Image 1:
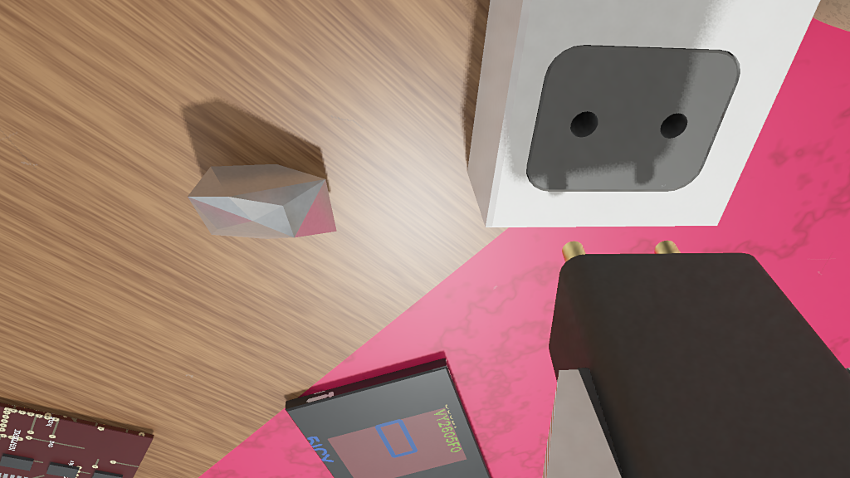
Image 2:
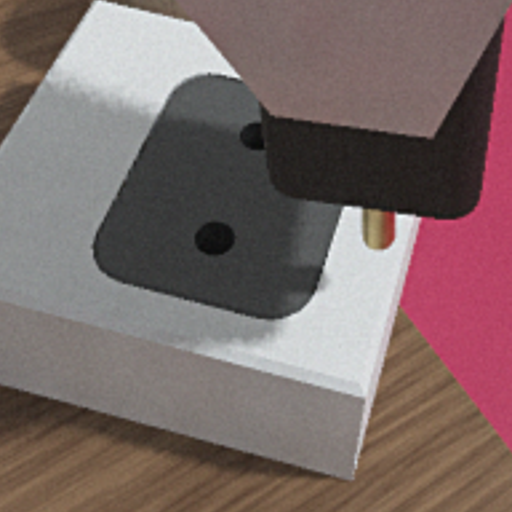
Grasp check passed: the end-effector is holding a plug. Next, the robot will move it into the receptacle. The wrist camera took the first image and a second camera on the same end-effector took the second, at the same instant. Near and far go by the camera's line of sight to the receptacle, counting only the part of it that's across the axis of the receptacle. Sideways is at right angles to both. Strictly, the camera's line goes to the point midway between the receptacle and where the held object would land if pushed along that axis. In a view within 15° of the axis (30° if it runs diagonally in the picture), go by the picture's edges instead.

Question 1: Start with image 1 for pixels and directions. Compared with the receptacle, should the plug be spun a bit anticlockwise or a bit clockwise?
clockwise
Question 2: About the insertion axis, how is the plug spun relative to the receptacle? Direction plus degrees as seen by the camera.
CCW 4°
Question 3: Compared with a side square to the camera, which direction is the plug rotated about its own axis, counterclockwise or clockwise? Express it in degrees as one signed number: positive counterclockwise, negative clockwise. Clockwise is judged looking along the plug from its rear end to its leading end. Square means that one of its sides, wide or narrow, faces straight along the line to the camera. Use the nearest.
-30
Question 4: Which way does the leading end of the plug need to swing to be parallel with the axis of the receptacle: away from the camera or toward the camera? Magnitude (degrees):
7° toward
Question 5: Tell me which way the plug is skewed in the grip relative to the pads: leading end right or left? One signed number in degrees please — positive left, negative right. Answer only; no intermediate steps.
0
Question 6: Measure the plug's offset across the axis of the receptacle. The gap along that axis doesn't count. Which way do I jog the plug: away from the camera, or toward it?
toward
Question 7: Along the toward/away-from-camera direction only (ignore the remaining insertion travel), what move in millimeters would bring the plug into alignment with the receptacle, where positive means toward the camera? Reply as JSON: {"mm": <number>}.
{"mm": 15.5}
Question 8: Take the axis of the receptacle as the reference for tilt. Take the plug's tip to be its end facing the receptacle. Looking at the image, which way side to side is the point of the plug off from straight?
Right
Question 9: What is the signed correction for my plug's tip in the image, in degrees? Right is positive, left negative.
-3°
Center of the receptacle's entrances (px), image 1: [629, 125]
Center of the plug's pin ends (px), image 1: [618, 248]
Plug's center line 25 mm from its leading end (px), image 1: [658, 331]
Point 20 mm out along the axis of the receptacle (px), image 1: [674, 177]
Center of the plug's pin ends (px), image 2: [390, 175]
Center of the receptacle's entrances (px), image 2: [237, 185]
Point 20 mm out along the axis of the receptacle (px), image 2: [238, 92]
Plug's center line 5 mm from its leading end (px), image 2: [390, 154]
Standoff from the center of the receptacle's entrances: 11.9 mm
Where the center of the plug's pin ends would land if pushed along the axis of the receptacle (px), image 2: [382, 226]
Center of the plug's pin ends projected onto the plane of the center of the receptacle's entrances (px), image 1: [598, 215]
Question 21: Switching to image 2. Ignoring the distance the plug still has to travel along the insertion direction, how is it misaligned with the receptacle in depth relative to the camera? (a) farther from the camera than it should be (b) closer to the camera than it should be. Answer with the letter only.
b
